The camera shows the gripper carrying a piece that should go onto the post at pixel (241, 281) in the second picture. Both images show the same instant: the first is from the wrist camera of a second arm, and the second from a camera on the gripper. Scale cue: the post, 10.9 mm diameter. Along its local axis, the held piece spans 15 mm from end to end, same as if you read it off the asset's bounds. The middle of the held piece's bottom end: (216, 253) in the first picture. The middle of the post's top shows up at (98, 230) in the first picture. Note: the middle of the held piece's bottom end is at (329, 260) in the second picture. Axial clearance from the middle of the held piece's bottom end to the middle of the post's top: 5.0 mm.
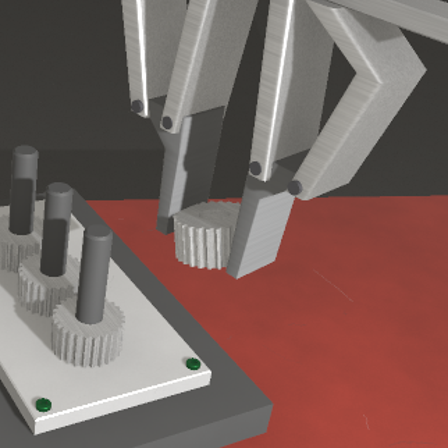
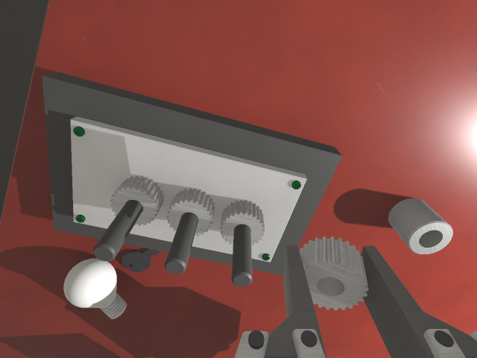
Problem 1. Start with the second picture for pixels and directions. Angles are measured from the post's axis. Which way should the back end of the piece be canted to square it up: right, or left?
It should be canted right.

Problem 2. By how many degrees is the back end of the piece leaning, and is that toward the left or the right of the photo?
14°, toward the left.

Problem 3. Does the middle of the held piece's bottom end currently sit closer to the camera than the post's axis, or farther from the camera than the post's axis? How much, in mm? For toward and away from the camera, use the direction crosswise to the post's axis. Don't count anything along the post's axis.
11.3 mm closer

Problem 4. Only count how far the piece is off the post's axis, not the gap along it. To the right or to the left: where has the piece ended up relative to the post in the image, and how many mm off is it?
To the right, 43.6 mm

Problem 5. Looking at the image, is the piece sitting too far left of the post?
No
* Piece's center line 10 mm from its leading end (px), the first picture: (215, 226)
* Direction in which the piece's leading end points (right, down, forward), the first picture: [0.07, 0.93, 0.36]
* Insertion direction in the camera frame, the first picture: [-0.11, 0.85, 0.52]
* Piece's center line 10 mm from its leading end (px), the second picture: (330, 278)
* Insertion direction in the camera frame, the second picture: [0.00, -0.46, 0.89]
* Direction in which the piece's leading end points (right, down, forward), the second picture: [0.25, -0.45, 0.85]
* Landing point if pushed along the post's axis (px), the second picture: (326, 253)
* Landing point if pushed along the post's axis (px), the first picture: (213, 264)

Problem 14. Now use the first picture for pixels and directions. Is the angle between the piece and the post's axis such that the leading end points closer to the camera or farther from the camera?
Closer

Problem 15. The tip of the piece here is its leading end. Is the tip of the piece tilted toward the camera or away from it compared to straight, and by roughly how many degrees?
Toward the camera, 9°

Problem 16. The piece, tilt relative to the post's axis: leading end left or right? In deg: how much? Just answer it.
11° right

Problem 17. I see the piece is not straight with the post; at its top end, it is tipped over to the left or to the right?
It is tipped to the left.
